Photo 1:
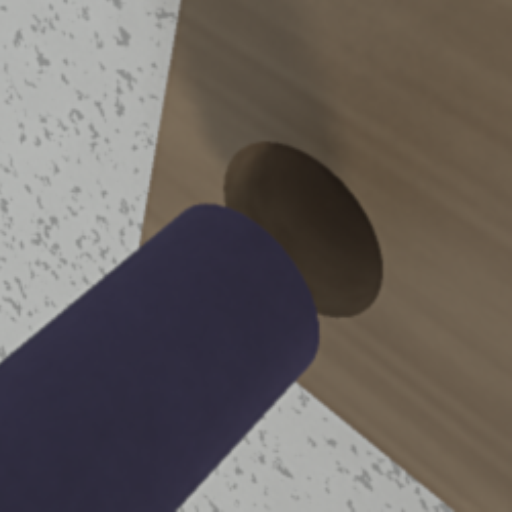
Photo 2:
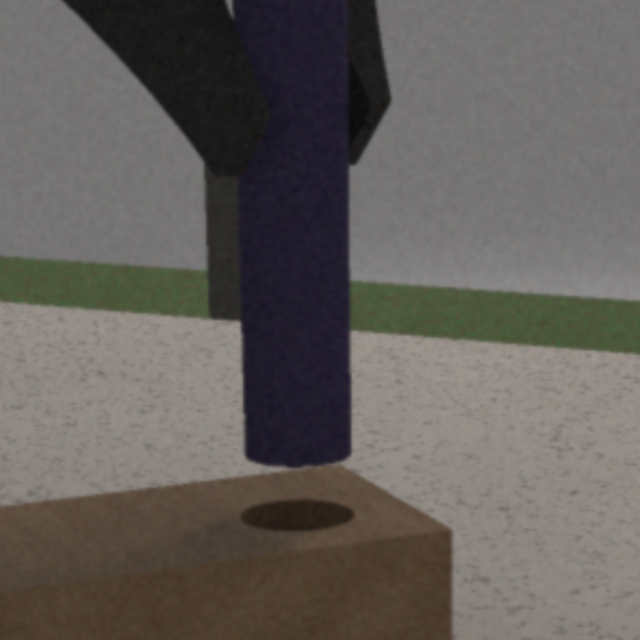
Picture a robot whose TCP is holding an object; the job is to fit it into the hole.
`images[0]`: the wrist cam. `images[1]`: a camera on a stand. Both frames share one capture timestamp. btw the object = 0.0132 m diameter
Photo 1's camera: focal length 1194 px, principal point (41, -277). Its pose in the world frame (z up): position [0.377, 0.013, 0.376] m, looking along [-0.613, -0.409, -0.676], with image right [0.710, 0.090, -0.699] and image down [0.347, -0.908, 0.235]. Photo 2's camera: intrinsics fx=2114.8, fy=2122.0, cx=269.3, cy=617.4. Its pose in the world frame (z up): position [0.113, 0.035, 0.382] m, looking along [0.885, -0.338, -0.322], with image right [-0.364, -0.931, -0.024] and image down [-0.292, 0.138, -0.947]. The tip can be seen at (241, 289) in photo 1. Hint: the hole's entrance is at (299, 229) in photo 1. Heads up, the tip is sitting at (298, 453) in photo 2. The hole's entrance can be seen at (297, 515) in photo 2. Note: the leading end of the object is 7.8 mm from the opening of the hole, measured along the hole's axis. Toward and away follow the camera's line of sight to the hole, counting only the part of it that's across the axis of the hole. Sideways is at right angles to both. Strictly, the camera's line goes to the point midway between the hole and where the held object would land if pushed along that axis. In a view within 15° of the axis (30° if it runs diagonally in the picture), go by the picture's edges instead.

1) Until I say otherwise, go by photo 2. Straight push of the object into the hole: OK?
Yes. It's lined up and straight, so push it straight in.
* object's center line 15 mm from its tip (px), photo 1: (104, 418)
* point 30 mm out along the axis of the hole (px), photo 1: (23, 488)
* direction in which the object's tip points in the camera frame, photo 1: [0.70, -0.24, 0.67]
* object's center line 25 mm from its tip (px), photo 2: (294, 249)
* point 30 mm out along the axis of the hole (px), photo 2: (292, 273)
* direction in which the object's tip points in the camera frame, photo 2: [0.02, 0.95, 0.32]
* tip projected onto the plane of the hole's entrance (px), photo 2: (299, 514)
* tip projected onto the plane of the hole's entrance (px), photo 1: (299, 233)
